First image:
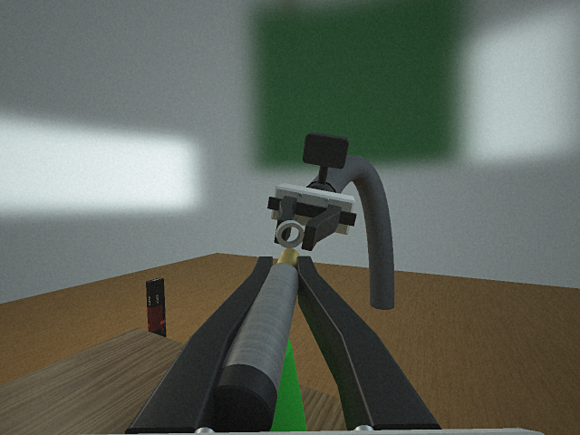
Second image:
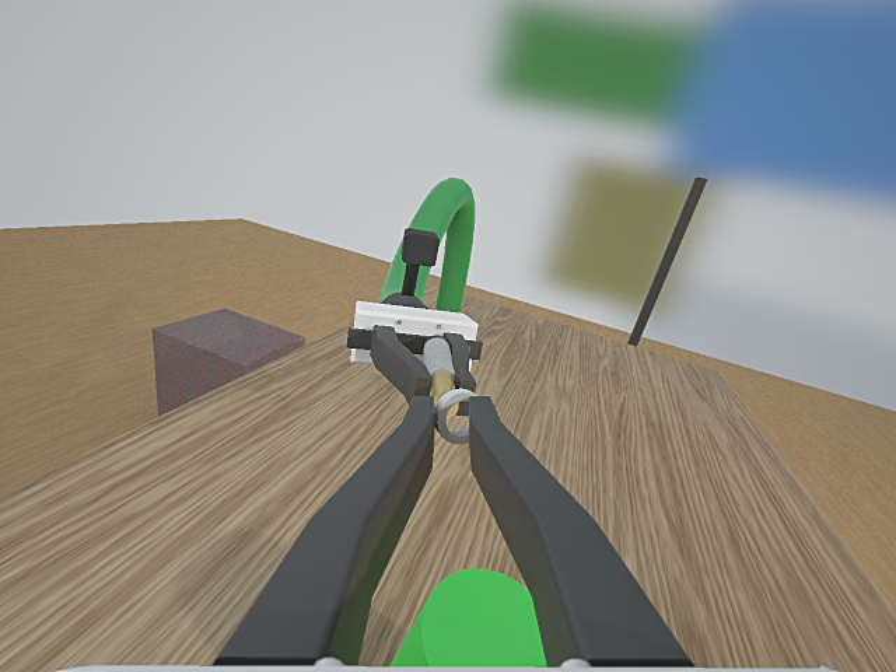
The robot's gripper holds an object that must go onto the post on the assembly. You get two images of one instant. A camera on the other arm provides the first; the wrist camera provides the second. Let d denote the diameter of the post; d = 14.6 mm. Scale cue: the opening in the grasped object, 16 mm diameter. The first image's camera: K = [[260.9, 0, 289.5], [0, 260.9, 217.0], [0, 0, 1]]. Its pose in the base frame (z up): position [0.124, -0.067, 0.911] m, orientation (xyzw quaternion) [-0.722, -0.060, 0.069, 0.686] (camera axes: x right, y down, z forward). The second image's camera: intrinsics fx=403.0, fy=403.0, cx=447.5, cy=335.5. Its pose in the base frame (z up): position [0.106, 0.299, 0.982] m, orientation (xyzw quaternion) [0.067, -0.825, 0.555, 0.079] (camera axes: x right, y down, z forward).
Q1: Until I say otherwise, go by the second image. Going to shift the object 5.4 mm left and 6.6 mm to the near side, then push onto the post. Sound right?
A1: No. That move goes the wrong way. Swing the object's rear end 18° left, pivoting on its leading end. Shift the object 5.4 mm left and 6.6 mm to the far side. Then guide it straight on.
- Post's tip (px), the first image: x=290, y=257
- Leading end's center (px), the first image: x=290, y=235
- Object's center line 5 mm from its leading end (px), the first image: x=289, y=233
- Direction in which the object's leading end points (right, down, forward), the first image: [0.17, 0.33, -0.93]
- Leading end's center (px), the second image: x=457, y=414
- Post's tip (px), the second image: x=444, y=405
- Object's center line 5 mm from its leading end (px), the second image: x=462, y=417
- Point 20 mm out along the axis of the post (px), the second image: x=447, y=422
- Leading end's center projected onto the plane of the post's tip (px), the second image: x=453, y=392
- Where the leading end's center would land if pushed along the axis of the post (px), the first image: x=285, y=247
